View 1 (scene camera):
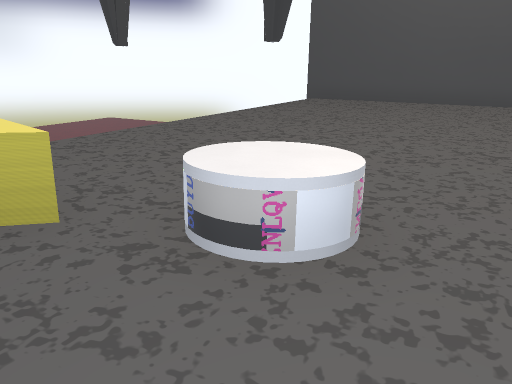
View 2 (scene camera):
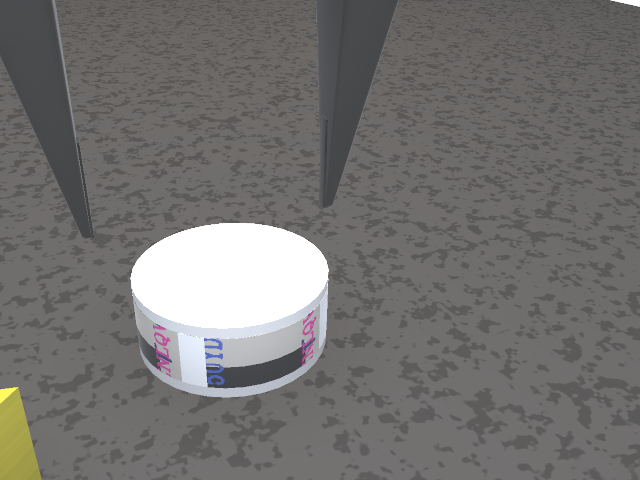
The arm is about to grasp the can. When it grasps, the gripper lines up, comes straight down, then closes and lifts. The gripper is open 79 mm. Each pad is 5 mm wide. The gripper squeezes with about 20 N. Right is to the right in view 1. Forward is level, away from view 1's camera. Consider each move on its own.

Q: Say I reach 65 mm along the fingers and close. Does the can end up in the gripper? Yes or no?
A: No

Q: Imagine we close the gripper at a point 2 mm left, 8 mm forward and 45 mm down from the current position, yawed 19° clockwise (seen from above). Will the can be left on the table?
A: Yes.

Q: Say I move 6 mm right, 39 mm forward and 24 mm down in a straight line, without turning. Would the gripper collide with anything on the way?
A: No
